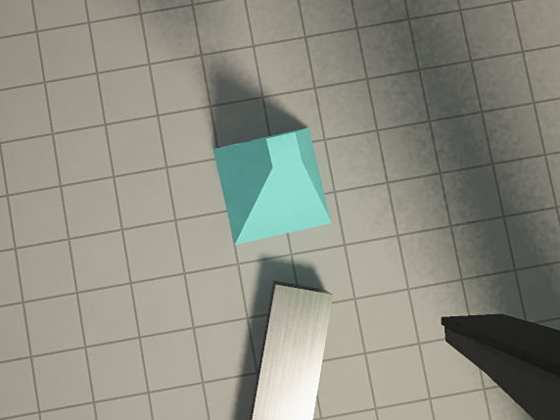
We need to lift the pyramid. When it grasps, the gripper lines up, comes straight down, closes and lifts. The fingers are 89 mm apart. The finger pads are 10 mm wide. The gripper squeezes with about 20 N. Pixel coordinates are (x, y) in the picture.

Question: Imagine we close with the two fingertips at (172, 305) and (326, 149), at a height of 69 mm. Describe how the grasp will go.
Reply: It slips out as the fingers close.
